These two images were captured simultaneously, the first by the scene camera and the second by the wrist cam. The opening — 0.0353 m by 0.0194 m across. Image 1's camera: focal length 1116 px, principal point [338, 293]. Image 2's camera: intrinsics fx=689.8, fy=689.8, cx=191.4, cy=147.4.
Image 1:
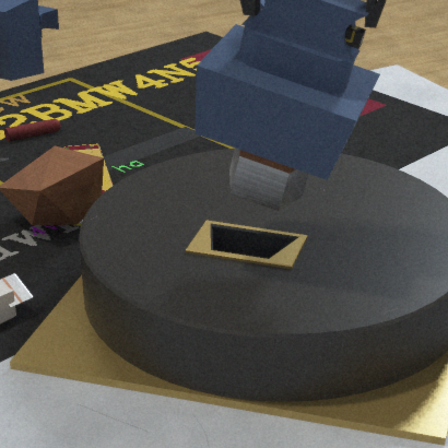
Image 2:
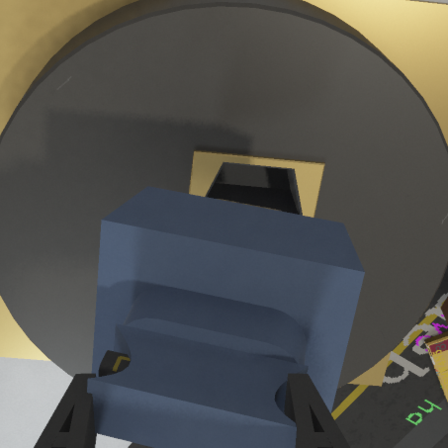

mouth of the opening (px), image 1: [247, 241]
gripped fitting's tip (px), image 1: [259, 194]
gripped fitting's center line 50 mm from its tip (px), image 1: [291, 77]
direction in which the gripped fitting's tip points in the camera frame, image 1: [-0.26, 0.80, 0.54]
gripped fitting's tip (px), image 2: [245, 226]
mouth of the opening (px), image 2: [254, 194]
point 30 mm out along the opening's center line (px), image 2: [264, 241]
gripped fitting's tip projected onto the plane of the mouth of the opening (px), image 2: [240, 194]
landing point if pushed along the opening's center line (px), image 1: [258, 243]
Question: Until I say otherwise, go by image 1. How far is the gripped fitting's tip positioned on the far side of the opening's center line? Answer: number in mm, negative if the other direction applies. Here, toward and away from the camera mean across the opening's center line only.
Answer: -0.8
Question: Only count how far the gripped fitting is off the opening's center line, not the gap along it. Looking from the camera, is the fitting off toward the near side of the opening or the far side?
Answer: Near side
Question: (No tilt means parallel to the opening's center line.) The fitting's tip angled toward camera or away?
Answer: away
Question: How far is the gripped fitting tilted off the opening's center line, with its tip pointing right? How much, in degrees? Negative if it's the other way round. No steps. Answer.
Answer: -12
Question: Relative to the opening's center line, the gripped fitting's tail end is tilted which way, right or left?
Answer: right
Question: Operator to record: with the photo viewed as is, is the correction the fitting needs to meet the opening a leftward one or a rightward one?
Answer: Leftward
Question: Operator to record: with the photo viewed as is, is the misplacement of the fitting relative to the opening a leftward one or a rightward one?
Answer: Rightward
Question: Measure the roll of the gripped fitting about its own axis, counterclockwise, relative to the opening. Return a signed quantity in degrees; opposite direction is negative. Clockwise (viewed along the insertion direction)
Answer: 0
